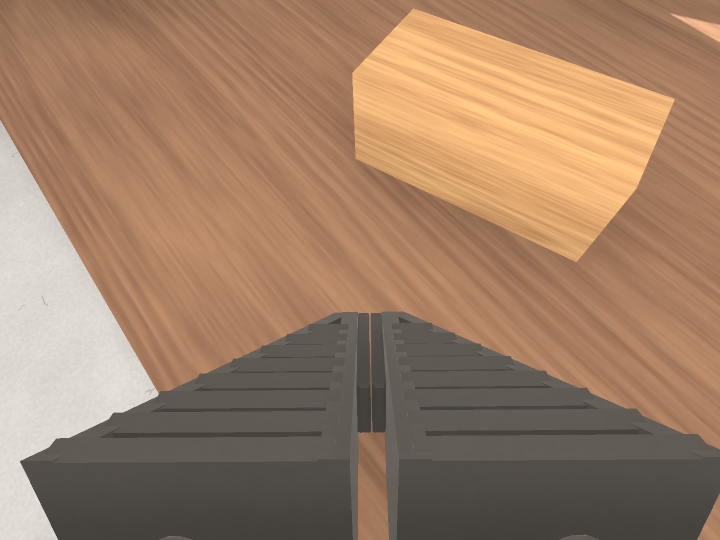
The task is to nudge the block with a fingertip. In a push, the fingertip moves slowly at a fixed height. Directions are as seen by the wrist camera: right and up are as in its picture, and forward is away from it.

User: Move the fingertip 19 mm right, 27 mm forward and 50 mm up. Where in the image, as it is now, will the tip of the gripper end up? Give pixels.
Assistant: (442, 120)

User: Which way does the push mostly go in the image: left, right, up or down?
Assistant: up

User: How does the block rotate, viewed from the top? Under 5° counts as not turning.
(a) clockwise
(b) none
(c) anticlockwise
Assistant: a

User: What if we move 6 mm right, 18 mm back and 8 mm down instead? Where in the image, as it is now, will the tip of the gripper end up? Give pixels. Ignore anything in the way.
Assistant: (412, 401)
